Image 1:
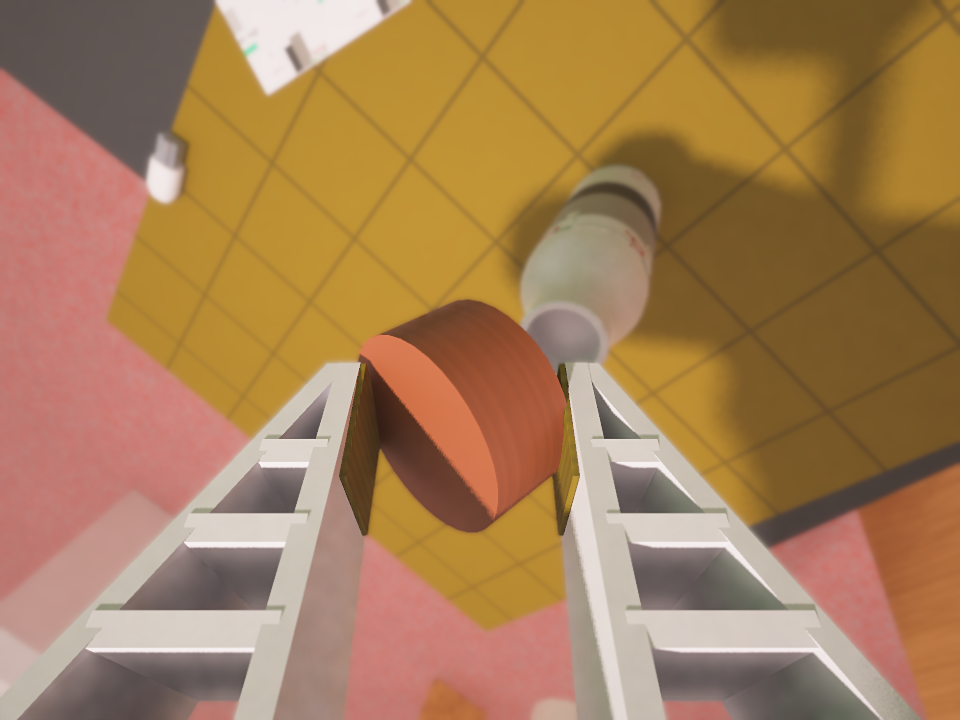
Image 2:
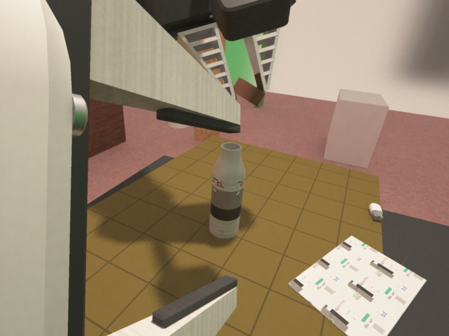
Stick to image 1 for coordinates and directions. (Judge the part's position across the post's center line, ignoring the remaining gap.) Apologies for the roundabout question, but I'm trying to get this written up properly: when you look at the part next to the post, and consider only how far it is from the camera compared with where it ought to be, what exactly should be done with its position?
Move it farther from the camera
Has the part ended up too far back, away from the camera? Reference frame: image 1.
No
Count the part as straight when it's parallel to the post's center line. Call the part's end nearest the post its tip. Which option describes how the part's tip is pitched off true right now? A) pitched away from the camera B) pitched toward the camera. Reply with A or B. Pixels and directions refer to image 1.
B
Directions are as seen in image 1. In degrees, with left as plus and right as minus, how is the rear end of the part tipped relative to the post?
+26°
